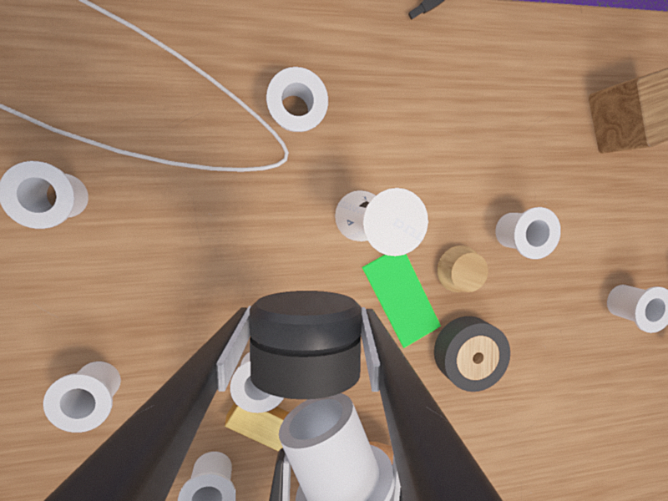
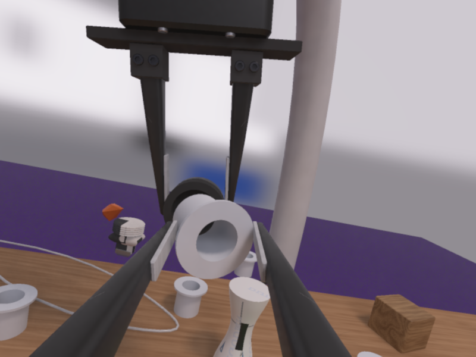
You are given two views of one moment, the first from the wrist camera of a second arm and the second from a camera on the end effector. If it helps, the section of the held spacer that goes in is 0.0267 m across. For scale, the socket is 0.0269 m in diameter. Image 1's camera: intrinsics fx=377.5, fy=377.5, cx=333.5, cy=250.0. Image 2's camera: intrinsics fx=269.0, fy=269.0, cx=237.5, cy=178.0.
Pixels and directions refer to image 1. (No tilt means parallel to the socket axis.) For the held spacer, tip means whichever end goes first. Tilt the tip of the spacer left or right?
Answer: Right

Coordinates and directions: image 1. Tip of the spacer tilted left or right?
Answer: Left

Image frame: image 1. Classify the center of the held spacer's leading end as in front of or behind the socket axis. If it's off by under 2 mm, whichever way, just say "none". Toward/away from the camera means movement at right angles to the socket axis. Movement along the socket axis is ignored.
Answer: none

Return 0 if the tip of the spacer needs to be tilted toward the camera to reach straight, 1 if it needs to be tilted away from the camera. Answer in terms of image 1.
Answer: 1

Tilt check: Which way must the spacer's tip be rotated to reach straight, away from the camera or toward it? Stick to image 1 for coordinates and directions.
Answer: The tip must be rotated 3.4° away from the camera.
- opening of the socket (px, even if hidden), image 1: (305, 372)
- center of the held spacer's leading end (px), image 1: (315, 418)
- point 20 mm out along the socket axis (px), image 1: (305, 428)
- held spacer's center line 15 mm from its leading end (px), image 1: (331, 454)
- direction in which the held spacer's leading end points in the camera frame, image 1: [-0.35, -0.92, -0.18]
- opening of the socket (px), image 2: (194, 212)
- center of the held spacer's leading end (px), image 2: (198, 218)
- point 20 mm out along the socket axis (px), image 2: (190, 222)
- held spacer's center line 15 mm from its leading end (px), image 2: (207, 229)
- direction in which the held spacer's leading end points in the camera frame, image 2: [-0.42, -0.20, 0.88]
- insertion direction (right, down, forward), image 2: [-0.07, -0.13, 0.99]
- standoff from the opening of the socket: 15.8 mm
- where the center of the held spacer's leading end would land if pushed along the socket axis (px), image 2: (200, 211)
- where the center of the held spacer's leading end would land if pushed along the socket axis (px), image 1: (316, 373)

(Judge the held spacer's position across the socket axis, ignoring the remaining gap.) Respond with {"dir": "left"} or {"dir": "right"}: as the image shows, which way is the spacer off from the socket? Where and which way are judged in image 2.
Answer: {"dir": "right"}

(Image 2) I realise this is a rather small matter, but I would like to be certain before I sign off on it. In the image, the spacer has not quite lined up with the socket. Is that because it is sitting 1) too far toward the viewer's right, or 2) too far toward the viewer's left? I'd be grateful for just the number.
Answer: 1
